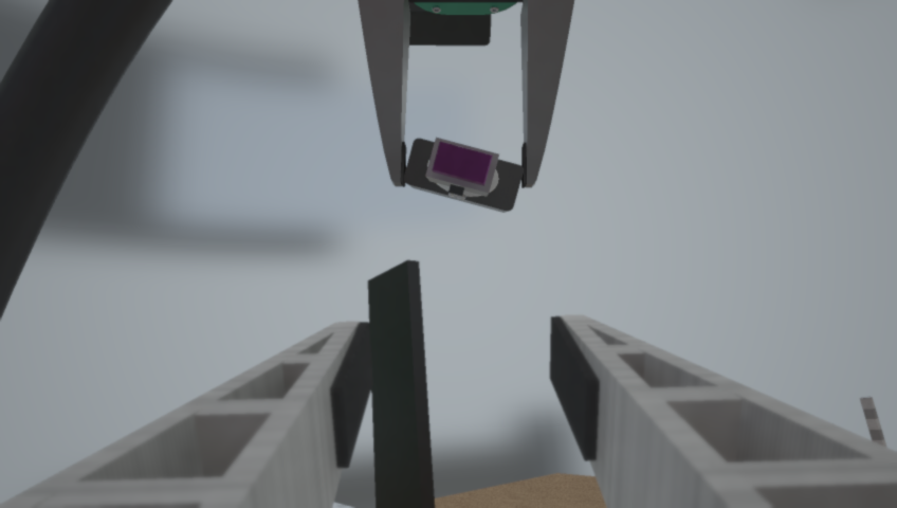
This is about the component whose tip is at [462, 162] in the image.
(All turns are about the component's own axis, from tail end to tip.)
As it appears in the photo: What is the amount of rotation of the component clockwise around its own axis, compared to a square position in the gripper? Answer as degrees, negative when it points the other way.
15
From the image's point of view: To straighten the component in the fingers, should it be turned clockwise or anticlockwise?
anticlockwise
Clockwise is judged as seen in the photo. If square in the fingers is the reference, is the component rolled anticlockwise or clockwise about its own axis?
clockwise
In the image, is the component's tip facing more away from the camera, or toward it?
toward
